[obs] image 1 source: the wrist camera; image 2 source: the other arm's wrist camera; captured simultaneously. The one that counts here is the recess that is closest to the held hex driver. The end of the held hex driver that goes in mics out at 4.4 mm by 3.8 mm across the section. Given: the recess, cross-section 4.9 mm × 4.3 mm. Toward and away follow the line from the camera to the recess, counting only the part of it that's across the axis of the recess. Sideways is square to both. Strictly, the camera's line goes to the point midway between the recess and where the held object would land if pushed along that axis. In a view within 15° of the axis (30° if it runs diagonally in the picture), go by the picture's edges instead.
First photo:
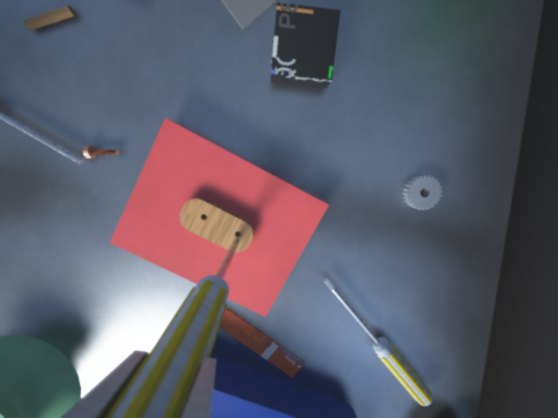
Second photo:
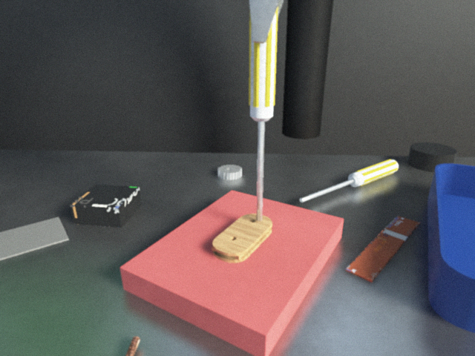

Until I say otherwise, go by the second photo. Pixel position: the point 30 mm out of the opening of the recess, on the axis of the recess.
[253, 184]
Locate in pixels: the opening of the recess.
[252, 220]
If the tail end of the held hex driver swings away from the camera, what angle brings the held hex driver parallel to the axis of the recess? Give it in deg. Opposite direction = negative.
0
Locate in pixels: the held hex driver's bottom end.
[259, 220]
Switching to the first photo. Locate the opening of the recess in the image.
[237, 234]
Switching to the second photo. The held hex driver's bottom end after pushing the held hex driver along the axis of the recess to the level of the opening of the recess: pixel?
[259, 221]
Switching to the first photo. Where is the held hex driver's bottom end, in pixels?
[237, 240]
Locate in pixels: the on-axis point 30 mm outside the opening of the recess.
[231, 246]
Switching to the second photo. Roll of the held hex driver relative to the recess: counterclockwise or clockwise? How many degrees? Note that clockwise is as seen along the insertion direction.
Can't tell exactly from this view: probably between 9° counterclockwise and 49° counterclockwise. A closer look or another angle would help.
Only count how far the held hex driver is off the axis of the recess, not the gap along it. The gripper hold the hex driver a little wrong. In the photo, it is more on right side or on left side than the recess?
Right side
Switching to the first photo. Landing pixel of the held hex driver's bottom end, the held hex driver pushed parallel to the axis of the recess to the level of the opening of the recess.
[237, 240]
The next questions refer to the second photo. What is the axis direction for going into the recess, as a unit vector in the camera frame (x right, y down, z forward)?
[0.01, 0.92, 0.40]
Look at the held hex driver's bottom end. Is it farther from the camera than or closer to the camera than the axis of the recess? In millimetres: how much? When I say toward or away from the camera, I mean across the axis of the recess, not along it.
closer, 0.4 mm
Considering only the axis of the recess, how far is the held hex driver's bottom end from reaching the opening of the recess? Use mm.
1.1 mm
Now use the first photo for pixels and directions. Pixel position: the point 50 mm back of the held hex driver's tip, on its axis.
[224, 266]
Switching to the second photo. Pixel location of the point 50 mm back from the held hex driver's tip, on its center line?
[260, 157]
